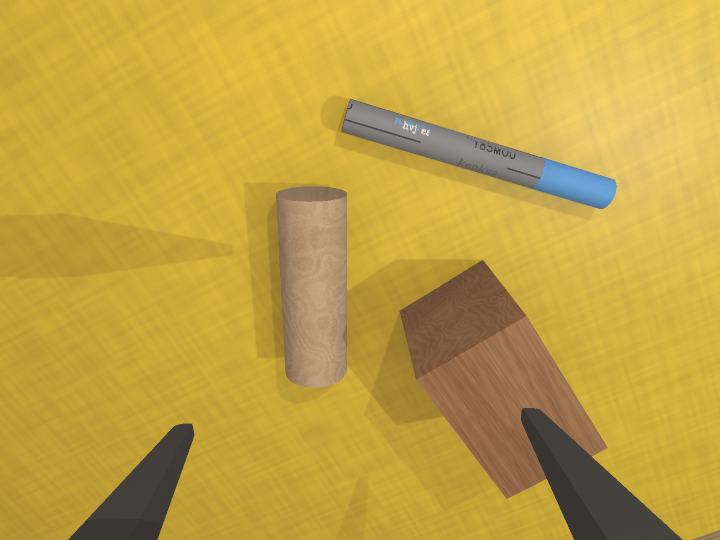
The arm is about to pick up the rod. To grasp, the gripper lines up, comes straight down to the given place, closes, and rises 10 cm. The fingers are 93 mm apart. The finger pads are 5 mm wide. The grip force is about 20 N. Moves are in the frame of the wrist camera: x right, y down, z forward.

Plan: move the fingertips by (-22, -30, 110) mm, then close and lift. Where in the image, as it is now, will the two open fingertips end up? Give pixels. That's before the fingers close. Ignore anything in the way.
(226, 299) and (407, 291)

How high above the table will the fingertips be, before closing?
25 mm

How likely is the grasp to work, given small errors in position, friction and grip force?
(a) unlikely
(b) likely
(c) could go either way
c
